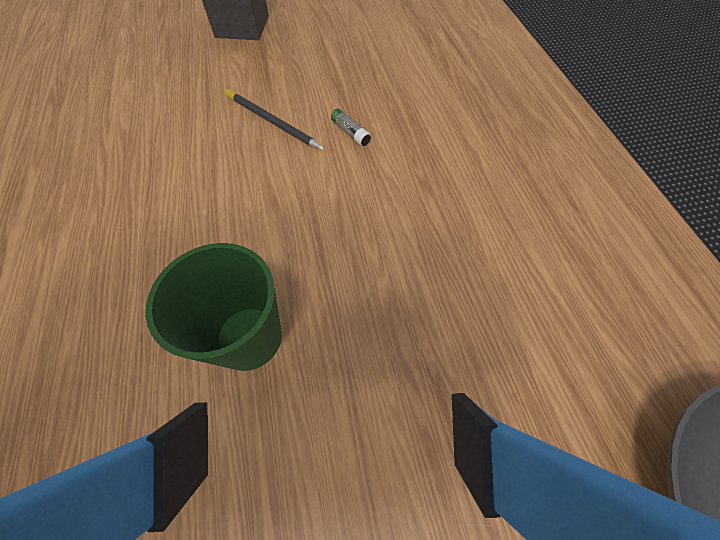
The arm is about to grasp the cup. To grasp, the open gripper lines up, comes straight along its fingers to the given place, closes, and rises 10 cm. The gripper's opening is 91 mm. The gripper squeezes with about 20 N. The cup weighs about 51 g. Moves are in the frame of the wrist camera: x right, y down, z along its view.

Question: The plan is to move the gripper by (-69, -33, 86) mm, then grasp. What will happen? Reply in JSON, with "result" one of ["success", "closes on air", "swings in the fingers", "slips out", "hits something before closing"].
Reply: {"result": "success"}

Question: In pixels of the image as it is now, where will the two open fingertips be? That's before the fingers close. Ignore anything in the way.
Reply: (156, 317) and (305, 312)

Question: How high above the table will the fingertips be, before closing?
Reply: 55 mm

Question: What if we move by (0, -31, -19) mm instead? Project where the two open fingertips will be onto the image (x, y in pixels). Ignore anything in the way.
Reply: (181, 369) and (468, 359)

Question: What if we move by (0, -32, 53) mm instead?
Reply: (252, 327) and (426, 322)
